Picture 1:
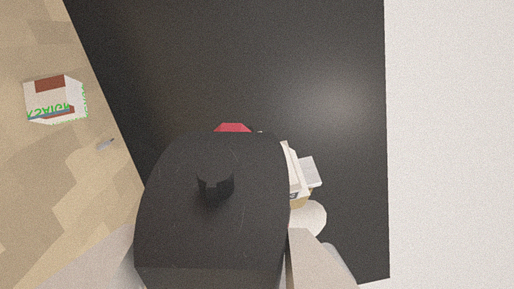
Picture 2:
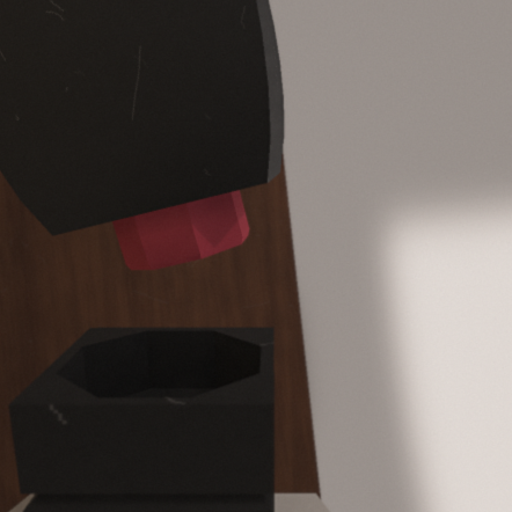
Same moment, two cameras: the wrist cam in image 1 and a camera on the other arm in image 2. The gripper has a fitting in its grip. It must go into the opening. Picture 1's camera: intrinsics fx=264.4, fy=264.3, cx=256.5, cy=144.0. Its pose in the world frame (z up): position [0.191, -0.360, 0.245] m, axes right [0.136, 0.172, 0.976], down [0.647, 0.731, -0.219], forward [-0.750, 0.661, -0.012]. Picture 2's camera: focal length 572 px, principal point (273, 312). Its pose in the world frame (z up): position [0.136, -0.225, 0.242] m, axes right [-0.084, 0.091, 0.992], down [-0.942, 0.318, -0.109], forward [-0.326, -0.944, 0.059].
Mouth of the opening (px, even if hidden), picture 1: (241, 177)
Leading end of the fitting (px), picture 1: (233, 140)
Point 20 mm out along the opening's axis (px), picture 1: (250, 214)
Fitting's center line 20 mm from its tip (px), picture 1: (226, 182)
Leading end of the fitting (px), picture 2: (191, 252)
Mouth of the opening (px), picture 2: (165, 358)
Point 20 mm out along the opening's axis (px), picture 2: (153, 137)
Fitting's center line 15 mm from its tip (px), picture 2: (157, 137)
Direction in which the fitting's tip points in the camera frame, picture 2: [0.24, 0.93, 0.27]
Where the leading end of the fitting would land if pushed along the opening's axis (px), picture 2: (192, 297)
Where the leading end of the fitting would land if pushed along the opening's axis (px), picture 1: (230, 131)
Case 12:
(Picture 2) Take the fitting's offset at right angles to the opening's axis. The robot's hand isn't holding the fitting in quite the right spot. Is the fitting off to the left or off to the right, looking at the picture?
It's off to the right.
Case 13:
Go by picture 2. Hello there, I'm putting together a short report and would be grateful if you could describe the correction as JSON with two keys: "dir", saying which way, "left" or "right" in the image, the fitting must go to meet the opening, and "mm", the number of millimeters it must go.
{"dir": "left", "mm": 3.3}
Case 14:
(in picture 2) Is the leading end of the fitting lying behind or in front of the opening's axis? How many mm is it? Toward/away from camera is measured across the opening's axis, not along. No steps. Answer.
24.3 mm behind
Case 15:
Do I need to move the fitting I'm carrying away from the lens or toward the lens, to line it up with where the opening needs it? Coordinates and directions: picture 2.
I need to move it toward the lens.
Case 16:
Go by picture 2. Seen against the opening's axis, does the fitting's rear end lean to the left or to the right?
Left
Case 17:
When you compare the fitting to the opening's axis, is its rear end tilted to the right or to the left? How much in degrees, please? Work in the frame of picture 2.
14° left
